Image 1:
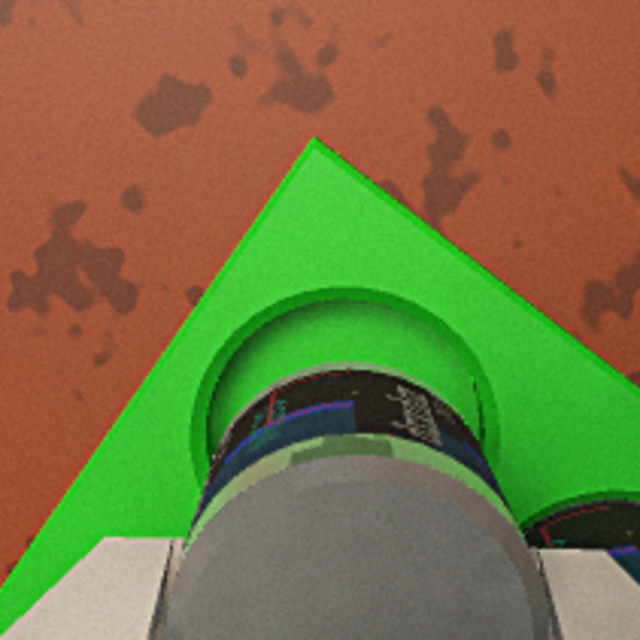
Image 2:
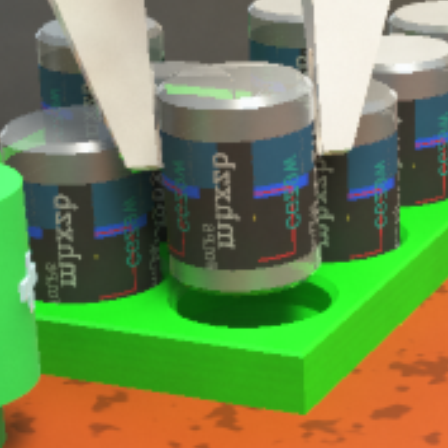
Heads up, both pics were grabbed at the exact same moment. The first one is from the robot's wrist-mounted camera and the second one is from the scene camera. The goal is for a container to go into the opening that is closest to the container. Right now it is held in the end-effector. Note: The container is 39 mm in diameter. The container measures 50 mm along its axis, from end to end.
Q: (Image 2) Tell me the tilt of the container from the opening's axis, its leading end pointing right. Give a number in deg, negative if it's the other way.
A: 1

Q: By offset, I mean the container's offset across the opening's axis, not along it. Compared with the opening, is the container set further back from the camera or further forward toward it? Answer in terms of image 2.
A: Further back

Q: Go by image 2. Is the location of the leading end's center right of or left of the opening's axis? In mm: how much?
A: Left, 2 mm

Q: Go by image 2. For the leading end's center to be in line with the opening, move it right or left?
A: Right
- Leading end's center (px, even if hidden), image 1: (348, 496)
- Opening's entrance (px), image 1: (345, 443)
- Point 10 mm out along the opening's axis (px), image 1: (345, 462)
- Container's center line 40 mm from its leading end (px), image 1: (356, 607)
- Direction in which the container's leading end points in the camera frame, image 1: [-0.03, -0.32, 0.95]
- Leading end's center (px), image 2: (246, 271)
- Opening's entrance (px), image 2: (253, 295)
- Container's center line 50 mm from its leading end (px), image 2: (234, 81)
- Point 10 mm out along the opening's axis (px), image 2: (251, 259)
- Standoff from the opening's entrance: 4 mm
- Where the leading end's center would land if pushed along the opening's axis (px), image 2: (246, 287)
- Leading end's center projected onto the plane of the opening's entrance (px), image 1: (348, 486)
